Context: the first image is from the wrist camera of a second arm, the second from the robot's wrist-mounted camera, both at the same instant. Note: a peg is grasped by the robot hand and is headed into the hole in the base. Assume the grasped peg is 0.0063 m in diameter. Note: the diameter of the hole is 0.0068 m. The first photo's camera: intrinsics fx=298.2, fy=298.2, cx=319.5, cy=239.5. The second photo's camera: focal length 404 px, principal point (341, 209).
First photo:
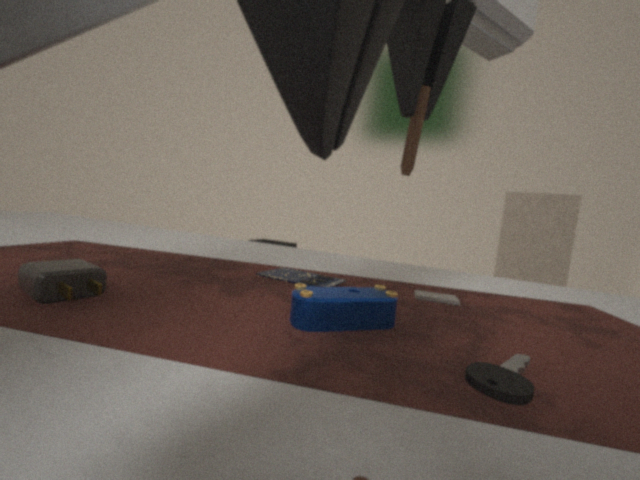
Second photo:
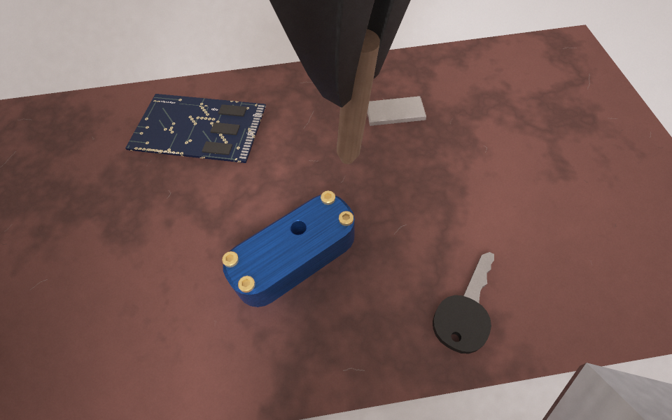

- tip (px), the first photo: (405, 175)
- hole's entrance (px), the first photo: (354, 290)
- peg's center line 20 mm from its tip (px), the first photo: (414, 132)
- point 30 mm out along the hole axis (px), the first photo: (359, 239)
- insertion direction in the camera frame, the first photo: [-0.09, 0.99, 0.09]
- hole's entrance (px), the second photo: (298, 227)
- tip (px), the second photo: (347, 158)
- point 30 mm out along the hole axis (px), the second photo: (288, 188)
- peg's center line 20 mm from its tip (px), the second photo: (353, 110)
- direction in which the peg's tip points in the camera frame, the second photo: [-0.06, 0.45, 0.89]
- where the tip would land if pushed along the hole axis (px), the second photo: (350, 256)
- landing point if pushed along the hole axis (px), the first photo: (390, 304)
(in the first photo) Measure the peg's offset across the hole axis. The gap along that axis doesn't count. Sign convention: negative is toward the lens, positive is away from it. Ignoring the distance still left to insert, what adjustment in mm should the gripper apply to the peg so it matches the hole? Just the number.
17
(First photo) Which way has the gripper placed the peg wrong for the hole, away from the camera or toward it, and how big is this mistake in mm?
Toward the camera, 17 mm.
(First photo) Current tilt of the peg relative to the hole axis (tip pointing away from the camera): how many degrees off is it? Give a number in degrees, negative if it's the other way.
5
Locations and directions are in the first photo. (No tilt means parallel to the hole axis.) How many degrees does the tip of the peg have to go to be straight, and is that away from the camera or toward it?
5°, toward the camera
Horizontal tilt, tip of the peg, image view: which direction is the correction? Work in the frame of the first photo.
Right
